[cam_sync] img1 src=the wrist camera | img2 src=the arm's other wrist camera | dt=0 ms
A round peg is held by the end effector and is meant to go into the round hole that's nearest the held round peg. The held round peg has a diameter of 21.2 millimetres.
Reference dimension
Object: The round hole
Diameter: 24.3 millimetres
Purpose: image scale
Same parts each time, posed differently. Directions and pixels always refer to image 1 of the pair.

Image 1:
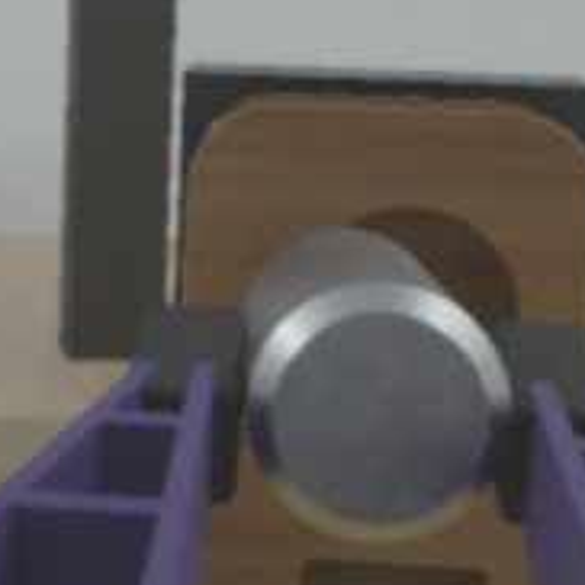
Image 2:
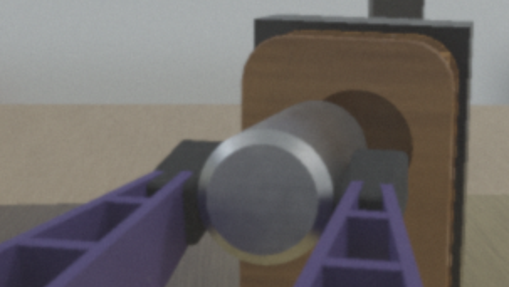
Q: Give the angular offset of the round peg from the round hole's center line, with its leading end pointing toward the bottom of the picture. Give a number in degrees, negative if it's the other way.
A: 3

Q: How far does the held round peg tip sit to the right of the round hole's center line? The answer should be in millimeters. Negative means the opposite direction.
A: -7.5

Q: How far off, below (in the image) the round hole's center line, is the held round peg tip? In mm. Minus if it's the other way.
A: 0.3

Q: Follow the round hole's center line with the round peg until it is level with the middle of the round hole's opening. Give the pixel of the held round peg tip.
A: (339, 316)

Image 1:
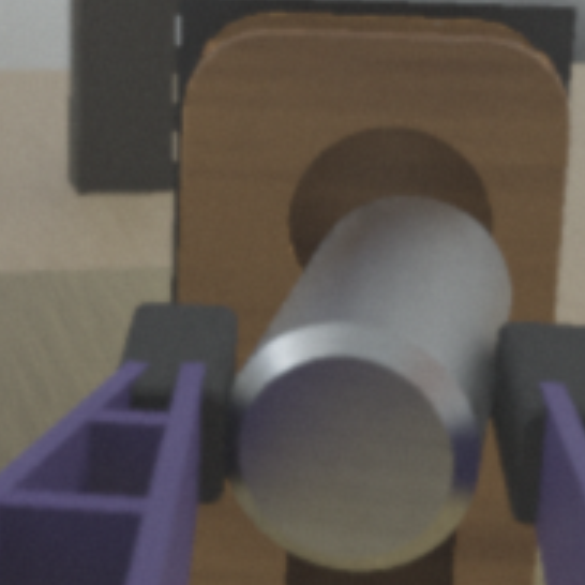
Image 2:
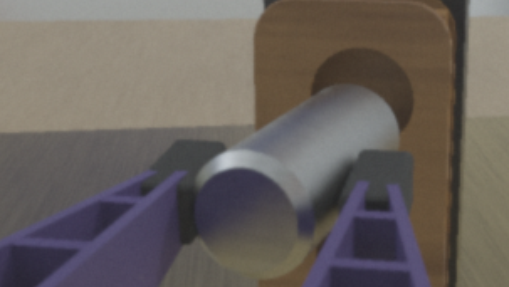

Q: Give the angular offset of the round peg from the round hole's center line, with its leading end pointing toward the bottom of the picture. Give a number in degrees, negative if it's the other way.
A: 0

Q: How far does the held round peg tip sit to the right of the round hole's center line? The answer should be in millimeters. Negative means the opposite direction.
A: 1.6

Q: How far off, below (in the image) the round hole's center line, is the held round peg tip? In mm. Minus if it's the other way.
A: 1.7

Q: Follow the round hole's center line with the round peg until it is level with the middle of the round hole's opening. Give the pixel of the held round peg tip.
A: (402, 240)
